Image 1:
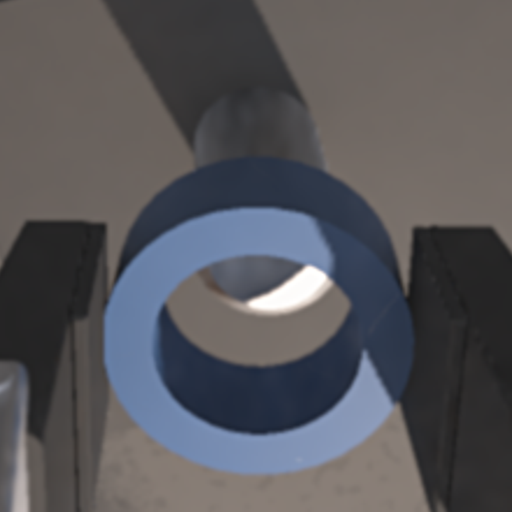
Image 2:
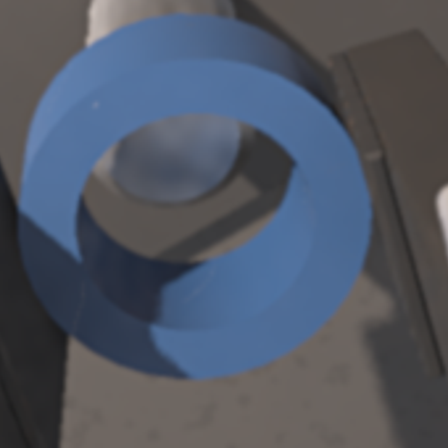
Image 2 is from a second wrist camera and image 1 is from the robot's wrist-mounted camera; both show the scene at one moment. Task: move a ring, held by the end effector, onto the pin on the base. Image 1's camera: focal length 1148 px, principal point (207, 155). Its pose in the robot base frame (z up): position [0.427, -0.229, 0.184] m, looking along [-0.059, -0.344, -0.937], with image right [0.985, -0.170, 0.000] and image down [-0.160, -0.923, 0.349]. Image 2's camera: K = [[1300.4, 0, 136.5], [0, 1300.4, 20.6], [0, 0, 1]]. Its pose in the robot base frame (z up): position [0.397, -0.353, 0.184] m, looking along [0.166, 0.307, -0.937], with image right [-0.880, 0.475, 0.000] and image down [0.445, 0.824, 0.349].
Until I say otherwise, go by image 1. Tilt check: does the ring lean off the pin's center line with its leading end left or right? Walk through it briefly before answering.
Leading end at (257, 284)
10 mm back along its center line: (257, 326)
If it were straight, that would be at (261, 323)
The difference has a component of 4.3 px left
At about 8.64 px/mm, that's 4.3 / 8.64 = 0.5 mm
Its rear end leans asin(0.5 / 10) = 3° that way, so its leading end points right
Final answer: Right
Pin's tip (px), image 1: (269, 252)
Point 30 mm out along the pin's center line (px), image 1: (283, 372)
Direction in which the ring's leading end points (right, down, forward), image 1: [0.05, -0.38, 0.92]
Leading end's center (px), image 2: (185, 164)
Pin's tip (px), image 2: (168, 138)
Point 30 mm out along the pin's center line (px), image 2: (175, 276)
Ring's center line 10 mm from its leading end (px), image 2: (191, 204)
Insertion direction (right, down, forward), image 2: [0.00, -0.35, 0.94]
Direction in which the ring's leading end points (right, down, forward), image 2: [-0.03, -0.30, 0.95]
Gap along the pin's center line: 8.6 mm
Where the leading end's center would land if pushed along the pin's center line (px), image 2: (182, 131)
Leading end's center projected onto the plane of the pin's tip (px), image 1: (255, 254)

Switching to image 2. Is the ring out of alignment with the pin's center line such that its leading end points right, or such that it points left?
Left
